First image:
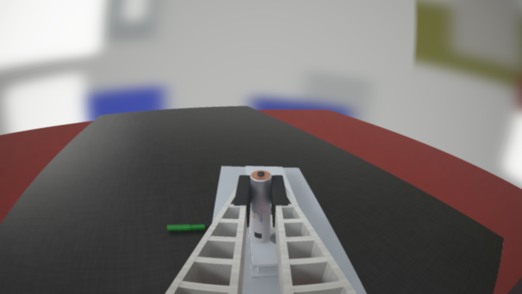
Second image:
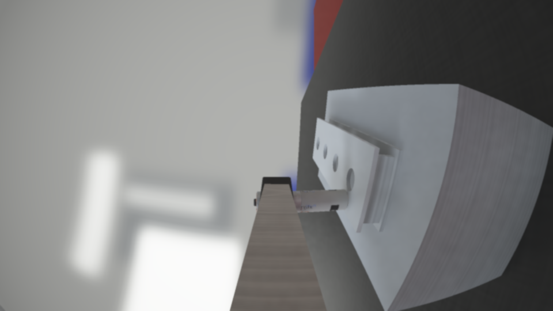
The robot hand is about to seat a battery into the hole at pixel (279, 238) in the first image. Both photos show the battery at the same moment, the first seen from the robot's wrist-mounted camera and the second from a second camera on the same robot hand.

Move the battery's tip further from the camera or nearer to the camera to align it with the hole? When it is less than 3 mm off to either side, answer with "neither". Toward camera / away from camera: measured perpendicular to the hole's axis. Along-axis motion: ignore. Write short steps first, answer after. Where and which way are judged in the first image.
The first image: tip at (261, 237), hole at (279, 238)
The second image: tip at (345, 199), hole at (350, 179)
Let g be the gap along the axis, d the offset away from the first image's camera, and s the offset to the right in the first image
s ≈ -10.8 mm
In the first image it looks -1.3 mm out along the axis: 0.72 g + 0.69 d + 0.04 s = -1.3
In the second image it looks 2.0 mm out along the axis: 0.94 g + 0.3 d - 0.19 s = 2.0
Solving: g = 0.5 mm, d = -1.8 mm
Final answer: neither
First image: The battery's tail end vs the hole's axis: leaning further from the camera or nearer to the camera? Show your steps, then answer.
Tip at (261, 237)
30 mm back along its center line: (261, 198)
If it were straight, that would be at (264, 196)
The difference has a component of 1.8 px nearer to the camera
At about 1.05 px/mm, that's 1.8 / 1.05 = 1.7 mm
Its tail end leans asin(1.7 / 30) = 3° that way, so its tip points further from the camera
Final answer: nearer
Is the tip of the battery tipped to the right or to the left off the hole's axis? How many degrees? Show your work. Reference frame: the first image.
Tip at (261, 237)
30 mm back along its center line: (261, 198)
If it were straight, that would be at (264, 196)
The difference has a component of 3.6 px to the left
At about 1.91 px/mm, that's 3.6 / 1.91 = 1.9 mm
Its tail end leans asin(1.9 / 30) = 4° that way, so its tip points to the right
Final answer: right, 4 deg
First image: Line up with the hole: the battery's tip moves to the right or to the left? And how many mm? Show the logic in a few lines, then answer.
Tip at (261, 237), hole at (279, 238)
Gap along the axis ≈ 0.5 mm
Pushed straight in, it lands at (261, 238)
Its miss has a component of 17.8 px to the left
Scale that way ≈ 1.65 px/mm
Offset = 17.8 / 1.65 = 10.8 mm
Final answer: right, 10.8 mm
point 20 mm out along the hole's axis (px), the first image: (283, 212)
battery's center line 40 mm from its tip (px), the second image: (264, 202)
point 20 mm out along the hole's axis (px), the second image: (310, 177)
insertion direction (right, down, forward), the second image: [1.00, 0.07, 0.03]
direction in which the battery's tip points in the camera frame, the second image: [1.00, -0.01, 0.05]
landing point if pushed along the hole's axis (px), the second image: (346, 199)
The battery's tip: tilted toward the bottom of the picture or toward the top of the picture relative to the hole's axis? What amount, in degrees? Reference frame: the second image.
up, 5 deg
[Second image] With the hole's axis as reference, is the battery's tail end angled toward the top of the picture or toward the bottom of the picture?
down
